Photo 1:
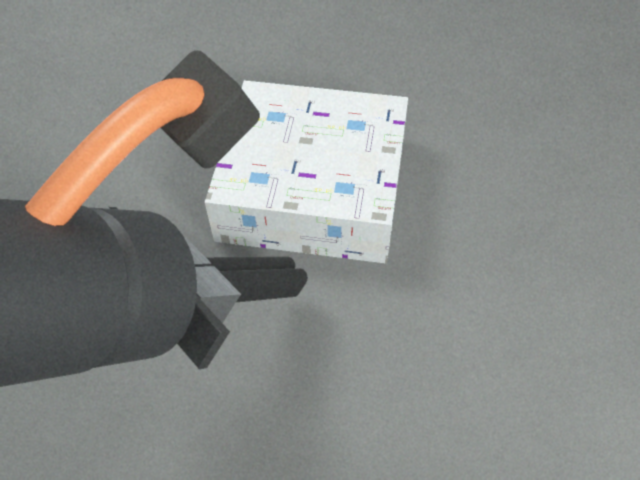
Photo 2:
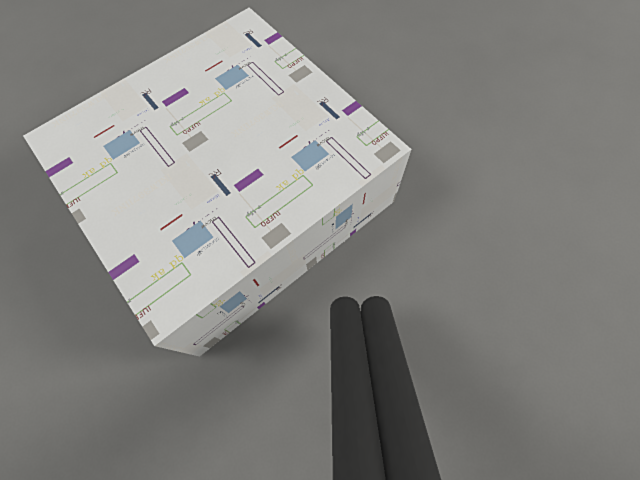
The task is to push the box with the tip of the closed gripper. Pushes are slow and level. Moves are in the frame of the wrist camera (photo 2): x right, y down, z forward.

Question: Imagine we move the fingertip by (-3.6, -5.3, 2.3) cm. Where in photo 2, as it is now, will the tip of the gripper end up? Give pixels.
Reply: (267, 175)

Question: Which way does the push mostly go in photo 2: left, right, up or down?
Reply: up

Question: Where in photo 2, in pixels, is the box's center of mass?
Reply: (225, 171)

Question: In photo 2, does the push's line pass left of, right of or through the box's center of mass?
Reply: Right of it

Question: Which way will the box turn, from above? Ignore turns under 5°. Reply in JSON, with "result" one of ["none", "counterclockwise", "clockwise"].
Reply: {"result": "counterclockwise"}

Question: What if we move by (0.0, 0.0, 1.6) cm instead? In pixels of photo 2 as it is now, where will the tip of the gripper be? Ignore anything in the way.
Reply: (355, 308)

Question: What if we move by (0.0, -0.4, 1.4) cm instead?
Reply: (355, 299)

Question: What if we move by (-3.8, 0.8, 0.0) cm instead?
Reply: (250, 339)

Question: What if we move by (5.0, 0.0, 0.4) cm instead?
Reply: (499, 315)

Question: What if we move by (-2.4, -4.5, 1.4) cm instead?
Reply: (294, 193)

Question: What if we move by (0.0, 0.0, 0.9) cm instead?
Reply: (357, 312)
